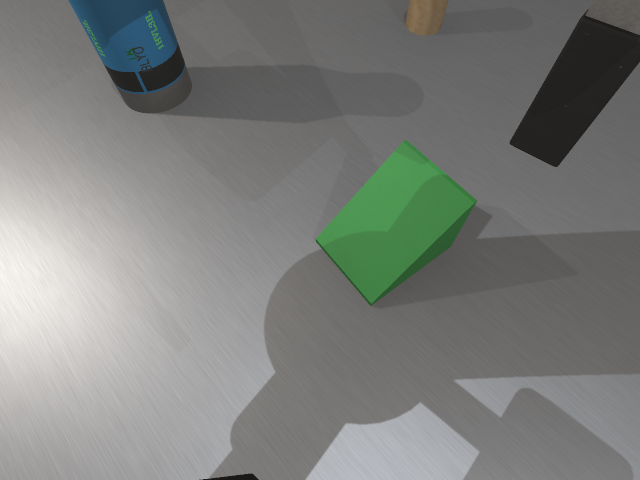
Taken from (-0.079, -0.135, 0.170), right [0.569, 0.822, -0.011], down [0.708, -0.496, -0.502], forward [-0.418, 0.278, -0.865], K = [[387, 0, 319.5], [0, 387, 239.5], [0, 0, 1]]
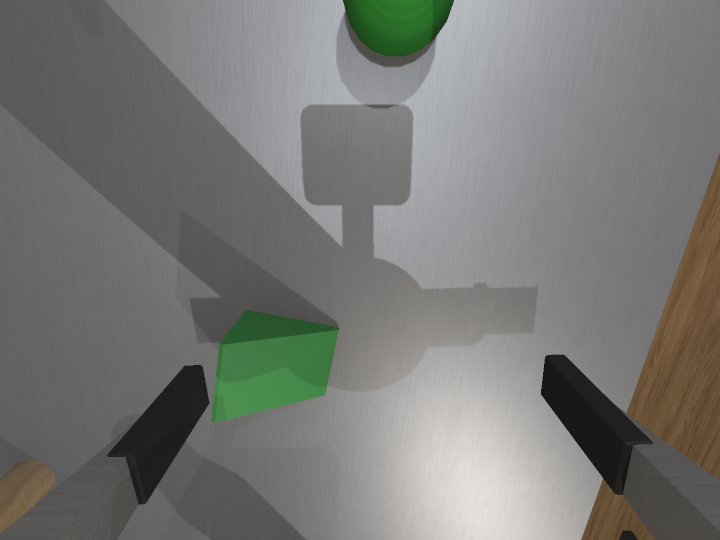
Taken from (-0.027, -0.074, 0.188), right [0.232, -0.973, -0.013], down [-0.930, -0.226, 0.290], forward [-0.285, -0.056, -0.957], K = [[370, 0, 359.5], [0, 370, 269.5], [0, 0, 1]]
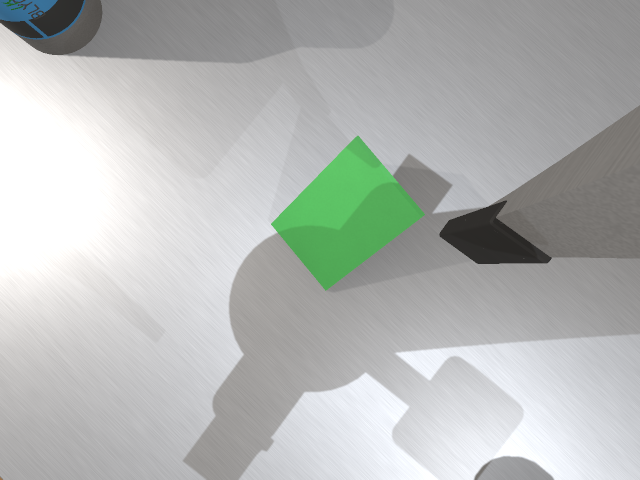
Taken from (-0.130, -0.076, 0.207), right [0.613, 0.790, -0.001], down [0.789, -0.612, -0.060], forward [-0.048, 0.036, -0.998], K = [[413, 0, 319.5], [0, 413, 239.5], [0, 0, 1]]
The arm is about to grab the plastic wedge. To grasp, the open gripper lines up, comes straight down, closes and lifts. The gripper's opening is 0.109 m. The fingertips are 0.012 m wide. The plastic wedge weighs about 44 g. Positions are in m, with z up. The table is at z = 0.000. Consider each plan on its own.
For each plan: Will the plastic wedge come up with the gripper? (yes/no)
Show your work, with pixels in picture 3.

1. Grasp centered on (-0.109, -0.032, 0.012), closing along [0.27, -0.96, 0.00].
Open fingertips: (352, 337) and (487, 152)
Their height above the table: 0.012 m
Way in: clear.
Between the pads: nothing. They close 0.004 m to the side of it.
Answer: no

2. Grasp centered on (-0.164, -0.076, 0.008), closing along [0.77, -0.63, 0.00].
Open fingertips: (273, 323) and (280, 100)
Their height above the table: 0.008 m
Way in: clear.
The fingers overlap it by 0.003 m from their tips.
They meet a corner or a slope.
That's too steep for friction to hold.
Answer: no
